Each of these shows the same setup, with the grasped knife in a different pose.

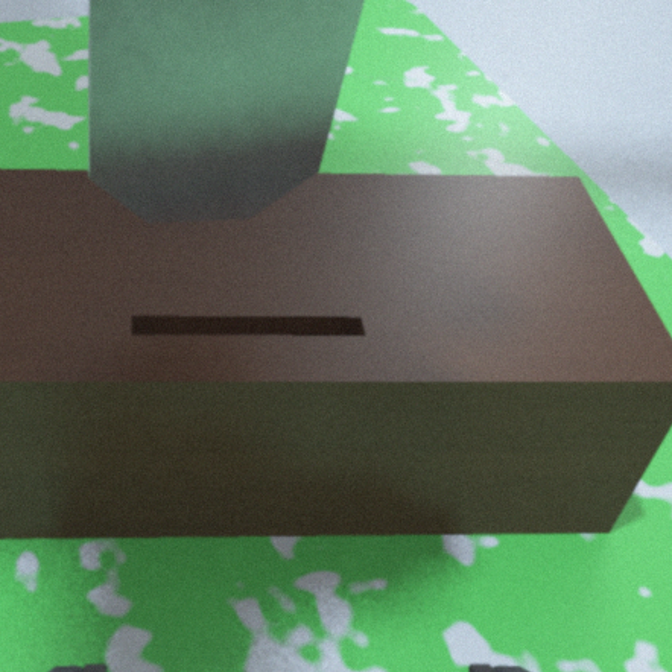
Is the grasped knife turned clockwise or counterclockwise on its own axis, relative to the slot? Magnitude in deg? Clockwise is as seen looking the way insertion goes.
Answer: 7° counterclockwise

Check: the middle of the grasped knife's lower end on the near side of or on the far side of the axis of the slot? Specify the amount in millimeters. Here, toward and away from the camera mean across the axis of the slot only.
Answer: 9.4 mm to the far side

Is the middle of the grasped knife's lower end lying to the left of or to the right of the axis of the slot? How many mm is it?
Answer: 7.4 mm left

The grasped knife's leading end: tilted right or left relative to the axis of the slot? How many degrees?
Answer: 4° left
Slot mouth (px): [248, 325]

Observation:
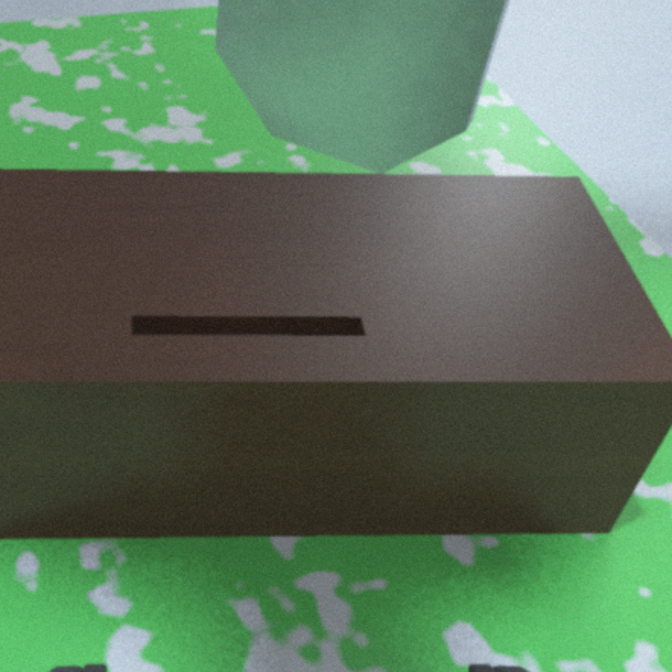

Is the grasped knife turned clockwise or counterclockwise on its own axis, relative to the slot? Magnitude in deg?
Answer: 31° clockwise

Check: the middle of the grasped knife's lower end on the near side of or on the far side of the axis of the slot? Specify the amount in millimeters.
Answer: 1.3 mm to the far side

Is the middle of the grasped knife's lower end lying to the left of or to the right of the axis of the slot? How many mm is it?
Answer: 6.4 mm right

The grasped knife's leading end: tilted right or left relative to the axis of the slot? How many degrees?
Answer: 1° left
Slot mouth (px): [248, 325]

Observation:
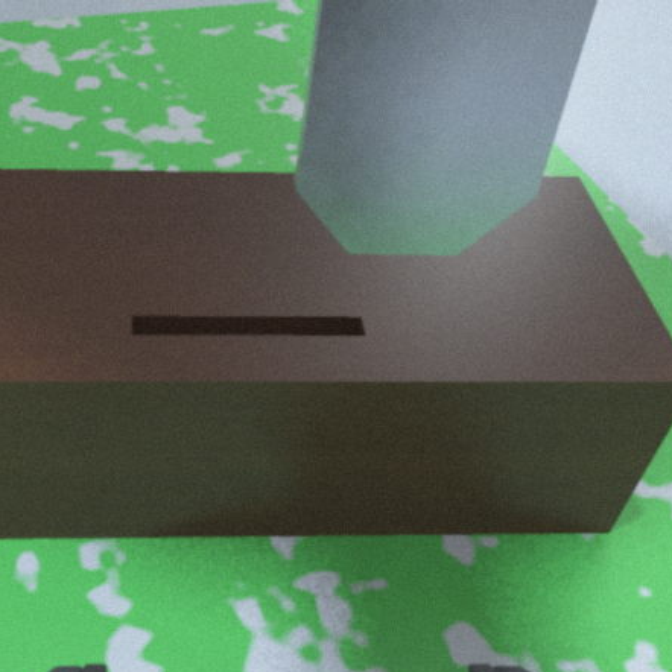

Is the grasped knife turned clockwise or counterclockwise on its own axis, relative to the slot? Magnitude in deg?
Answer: 1° counterclockwise

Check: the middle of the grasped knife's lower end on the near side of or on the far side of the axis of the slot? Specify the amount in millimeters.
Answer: 4.1 mm to the far side

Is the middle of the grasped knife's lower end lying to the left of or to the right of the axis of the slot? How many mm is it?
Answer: 16.9 mm right
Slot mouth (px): [248, 325]

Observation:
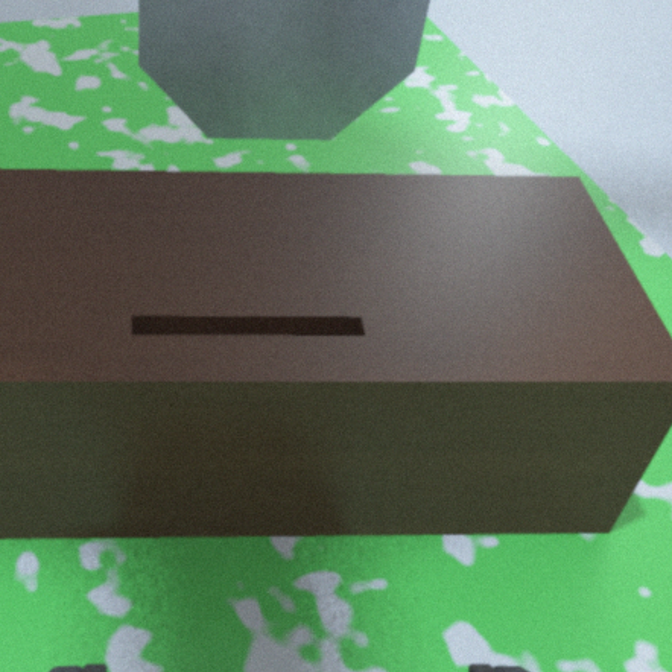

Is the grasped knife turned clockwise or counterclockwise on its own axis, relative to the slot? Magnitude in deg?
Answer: 0°

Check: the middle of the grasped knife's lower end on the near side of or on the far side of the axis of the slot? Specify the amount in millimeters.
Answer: 0.0 mm

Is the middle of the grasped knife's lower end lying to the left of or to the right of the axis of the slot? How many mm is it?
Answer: 0.0 mm

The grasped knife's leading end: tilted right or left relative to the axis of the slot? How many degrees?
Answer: 0°
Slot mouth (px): [248, 325]

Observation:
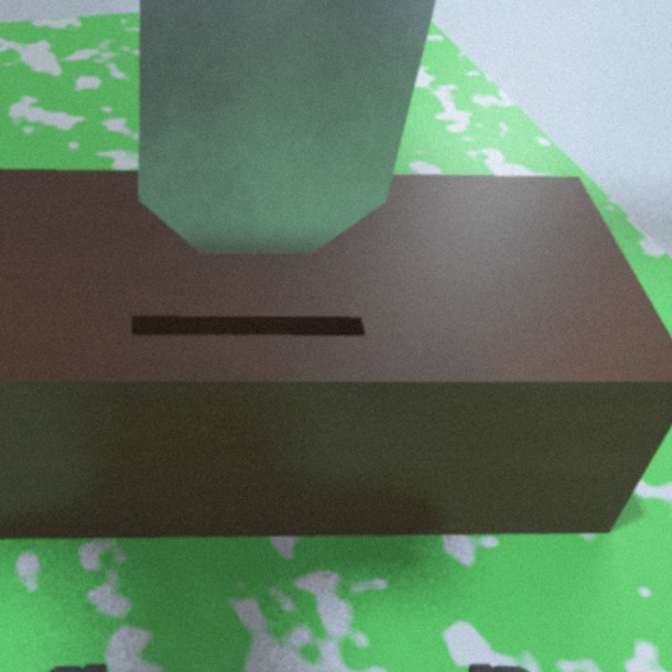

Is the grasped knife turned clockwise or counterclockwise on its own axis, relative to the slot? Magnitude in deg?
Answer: 1° counterclockwise

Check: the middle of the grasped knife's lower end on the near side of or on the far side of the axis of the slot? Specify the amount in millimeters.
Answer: 0.7 mm to the far side

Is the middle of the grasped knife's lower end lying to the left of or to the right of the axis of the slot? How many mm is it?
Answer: 0.1 mm left

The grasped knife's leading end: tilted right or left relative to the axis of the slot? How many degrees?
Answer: 1° left
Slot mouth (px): [248, 325]

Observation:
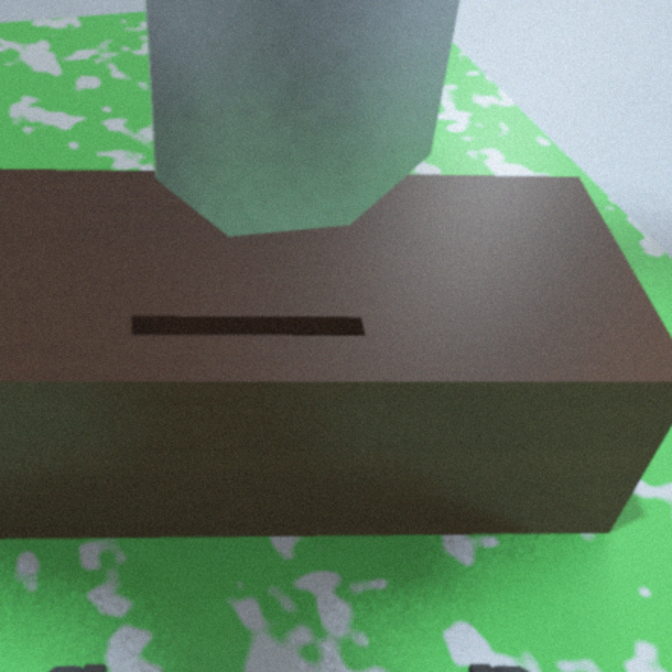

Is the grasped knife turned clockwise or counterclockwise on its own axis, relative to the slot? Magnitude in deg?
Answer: 5° counterclockwise

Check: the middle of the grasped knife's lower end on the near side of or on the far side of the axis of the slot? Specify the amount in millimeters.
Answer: 6.9 mm to the near side

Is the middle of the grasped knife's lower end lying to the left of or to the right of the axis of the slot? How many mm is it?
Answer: 3.3 mm right

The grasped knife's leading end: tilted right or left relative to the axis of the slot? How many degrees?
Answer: 3° right
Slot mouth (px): [248, 325]

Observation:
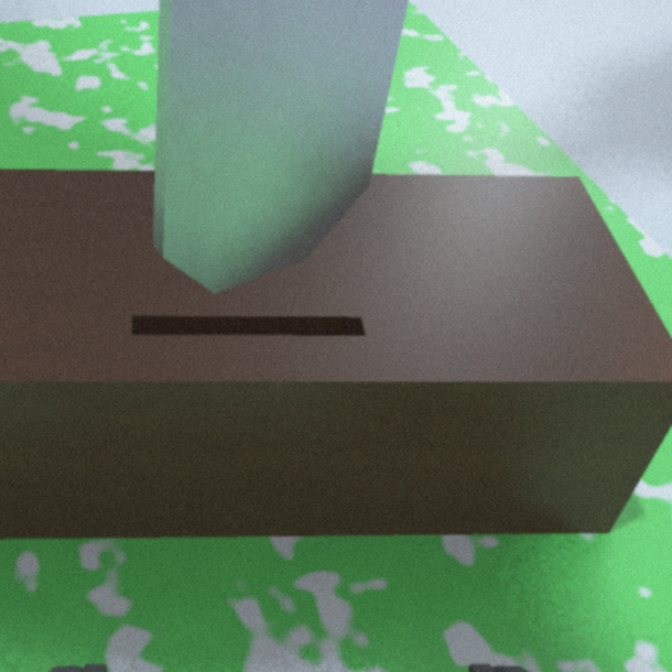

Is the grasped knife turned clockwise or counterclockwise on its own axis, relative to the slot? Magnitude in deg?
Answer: 30° counterclockwise

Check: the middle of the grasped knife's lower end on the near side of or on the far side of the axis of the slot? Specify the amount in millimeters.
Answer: 3.2 mm to the near side

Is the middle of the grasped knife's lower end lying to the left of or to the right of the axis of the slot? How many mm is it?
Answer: 0.6 mm right

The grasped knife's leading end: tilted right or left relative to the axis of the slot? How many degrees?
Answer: 0°
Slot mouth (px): [248, 325]

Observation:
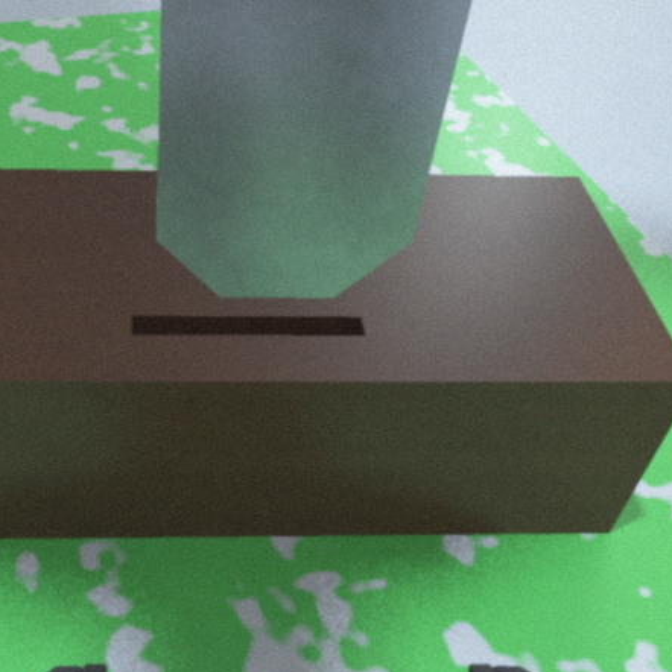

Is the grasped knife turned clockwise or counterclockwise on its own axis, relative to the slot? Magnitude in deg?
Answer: 0°

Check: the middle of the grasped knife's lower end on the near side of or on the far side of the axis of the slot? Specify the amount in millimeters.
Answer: 5.9 mm to the near side

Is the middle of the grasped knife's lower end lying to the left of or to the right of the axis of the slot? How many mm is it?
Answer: 2.9 mm right

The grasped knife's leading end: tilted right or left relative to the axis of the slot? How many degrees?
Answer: 0°
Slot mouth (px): [248, 325]
